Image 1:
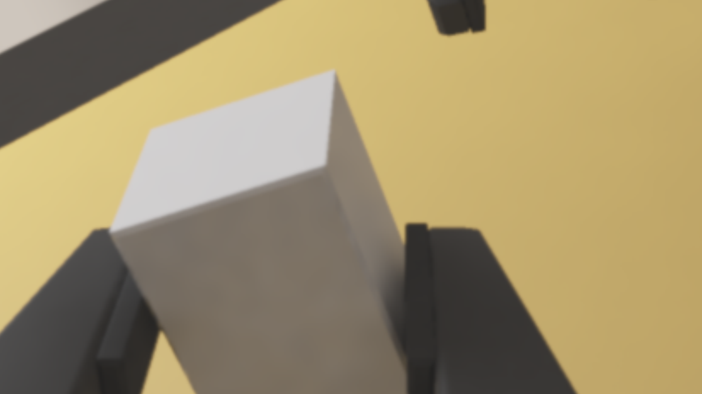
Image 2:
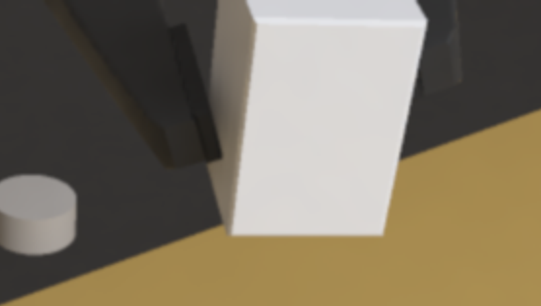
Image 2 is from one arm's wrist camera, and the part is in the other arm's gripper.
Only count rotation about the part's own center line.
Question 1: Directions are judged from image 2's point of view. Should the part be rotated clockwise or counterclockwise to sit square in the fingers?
counterclockwise
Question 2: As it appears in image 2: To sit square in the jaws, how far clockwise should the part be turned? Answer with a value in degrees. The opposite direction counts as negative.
-19.1
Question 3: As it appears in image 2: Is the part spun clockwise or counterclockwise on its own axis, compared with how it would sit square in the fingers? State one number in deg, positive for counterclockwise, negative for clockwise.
-19.1
